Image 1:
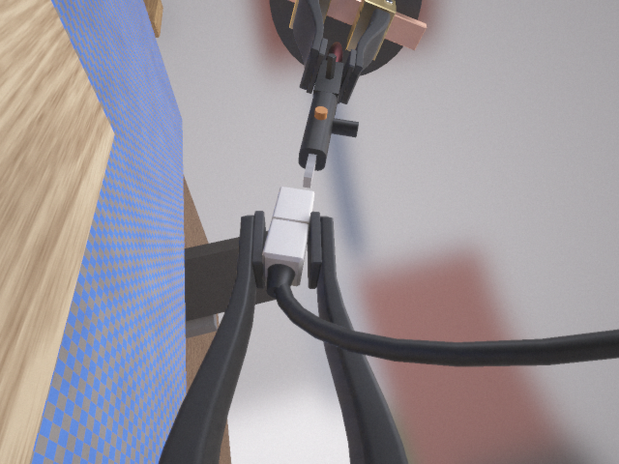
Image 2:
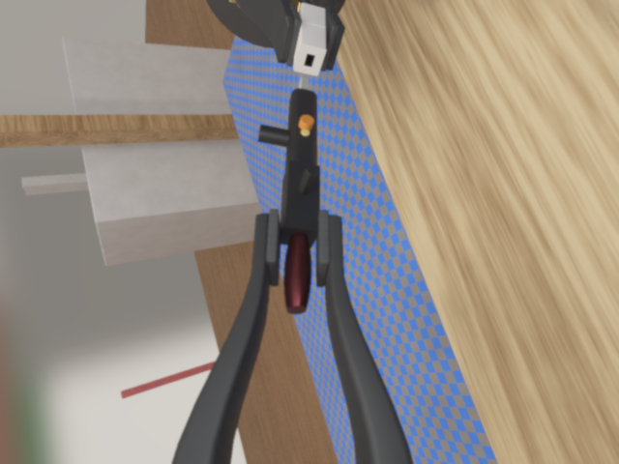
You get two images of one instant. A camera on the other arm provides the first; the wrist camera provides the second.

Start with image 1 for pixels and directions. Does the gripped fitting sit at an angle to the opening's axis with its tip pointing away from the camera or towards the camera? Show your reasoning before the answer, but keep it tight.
Tip at [307, 182]
50 mm back along its center line: [326, 93]
If it were straight, that would be at [323, 101]
The difference has a component of 8.6 px towards the camera
At about 2.41 px/mm, that's 8.6 / 2.41 = 3.6 mm
Its rear end leans asin(3.6 / 50) = 4° that way, so its tip points away from the camera
Answer: Away

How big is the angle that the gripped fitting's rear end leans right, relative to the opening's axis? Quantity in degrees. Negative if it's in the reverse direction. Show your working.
Tip at [307, 182]
50 mm back along its center line: [326, 93]
If it were straight, that would be at [323, 101]
The difference has a component of 1.7 px right
At about 2.55 px/mm, that's 1.7 / 2.55 = 0.7 mm
Its rear end leans asin(0.7 / 50) = 1° that way, so its tip points left
Answer: +1

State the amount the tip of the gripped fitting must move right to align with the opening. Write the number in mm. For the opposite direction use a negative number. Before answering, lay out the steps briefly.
Tip at [307, 182], opening at [296, 204]
Gap along the axis ≈ 10.5 mm
Pushed straight in, it lands at [302, 206]
Its miss has a component of 6.6 px right
Scale that way ≈ 3.46 px/mm
Offset = 6.6 / 3.46 = 1.9 mm
Answer: -1.9

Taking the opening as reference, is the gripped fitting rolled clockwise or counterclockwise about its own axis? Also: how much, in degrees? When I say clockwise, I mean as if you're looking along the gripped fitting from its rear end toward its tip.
0°

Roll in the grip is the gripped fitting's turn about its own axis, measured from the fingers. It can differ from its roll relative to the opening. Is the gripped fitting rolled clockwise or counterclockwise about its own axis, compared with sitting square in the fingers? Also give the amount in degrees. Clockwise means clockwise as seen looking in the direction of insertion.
Clockwise, 12°
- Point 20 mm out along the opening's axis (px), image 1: [305, 162]
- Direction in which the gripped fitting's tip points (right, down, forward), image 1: [-0.15, 0.79, -0.60]
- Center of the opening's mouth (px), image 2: [309, 60]
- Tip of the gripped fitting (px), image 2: [303, 80]
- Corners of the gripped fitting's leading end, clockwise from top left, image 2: [301, 73], [308, 75], [305, 86], [298, 84]
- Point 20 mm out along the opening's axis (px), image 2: [308, 99]
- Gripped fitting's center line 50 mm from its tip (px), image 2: [300, 191]
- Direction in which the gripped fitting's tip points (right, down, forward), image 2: [0.01, -0.86, 0.51]
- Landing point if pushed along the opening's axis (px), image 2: [304, 60]

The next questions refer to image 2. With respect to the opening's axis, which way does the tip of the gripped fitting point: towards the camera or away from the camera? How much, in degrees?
Away, 4°

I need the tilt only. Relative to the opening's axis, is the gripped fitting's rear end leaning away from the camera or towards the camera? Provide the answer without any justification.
Towards
